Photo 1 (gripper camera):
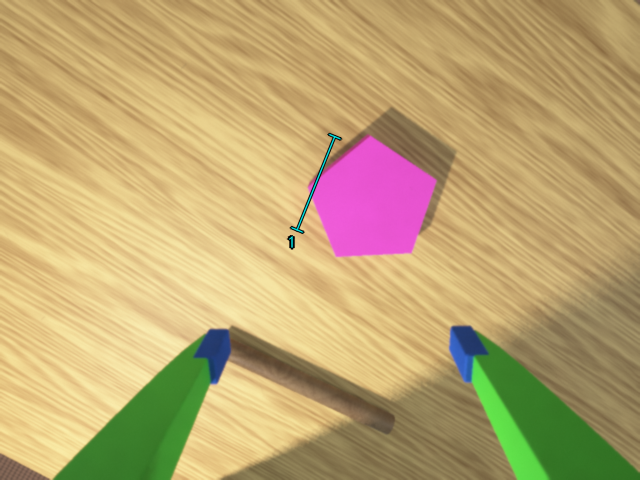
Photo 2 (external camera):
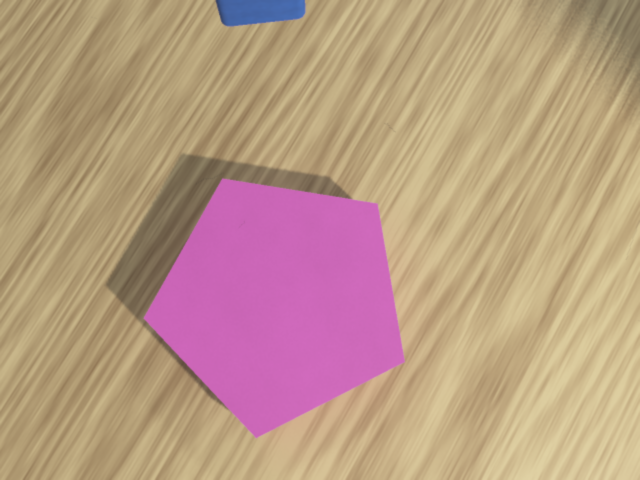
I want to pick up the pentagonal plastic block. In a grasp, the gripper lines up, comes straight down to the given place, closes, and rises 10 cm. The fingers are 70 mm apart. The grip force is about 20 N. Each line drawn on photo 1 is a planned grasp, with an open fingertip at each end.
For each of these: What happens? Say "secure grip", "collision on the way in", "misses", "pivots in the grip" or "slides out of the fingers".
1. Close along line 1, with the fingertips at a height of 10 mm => slides out of the fingers
